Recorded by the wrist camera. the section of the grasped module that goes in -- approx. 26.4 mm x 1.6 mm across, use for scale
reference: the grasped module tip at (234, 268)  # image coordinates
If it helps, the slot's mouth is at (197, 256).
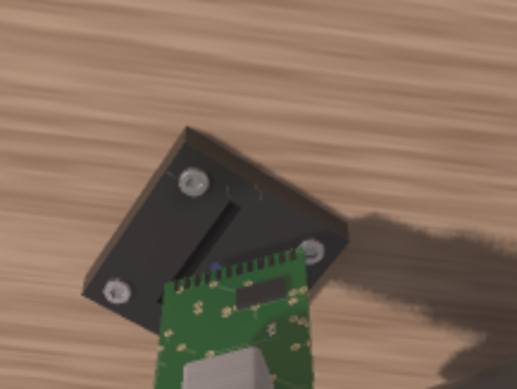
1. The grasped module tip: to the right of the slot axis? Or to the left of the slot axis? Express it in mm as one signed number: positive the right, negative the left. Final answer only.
7

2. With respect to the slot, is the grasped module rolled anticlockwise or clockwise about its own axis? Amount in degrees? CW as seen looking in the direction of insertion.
39.1° clockwise

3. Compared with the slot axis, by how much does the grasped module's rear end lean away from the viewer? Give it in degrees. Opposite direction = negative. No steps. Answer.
0.0

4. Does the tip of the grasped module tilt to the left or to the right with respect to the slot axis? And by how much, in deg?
0.0°

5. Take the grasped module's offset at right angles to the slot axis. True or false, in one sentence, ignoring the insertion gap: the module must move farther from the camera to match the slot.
True, it must move farther from the camera.

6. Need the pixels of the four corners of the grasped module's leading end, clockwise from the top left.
(165, 283), (303, 246), (305, 253), (168, 290)

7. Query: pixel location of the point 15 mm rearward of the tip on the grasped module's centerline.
(233, 314)

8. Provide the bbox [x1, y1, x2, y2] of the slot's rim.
[156, 200, 242, 308]

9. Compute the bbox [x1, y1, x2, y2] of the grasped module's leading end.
[165, 246, 305, 290]

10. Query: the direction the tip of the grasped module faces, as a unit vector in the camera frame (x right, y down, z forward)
[0.00, -0.62, 0.78]

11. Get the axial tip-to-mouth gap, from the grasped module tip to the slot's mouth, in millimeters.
16

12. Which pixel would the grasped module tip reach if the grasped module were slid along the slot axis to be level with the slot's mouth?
(235, 225)

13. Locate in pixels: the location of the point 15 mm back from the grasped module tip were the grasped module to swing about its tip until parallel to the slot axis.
(233, 314)

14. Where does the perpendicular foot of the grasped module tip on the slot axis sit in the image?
(194, 299)

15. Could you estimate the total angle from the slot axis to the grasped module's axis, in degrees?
0.0
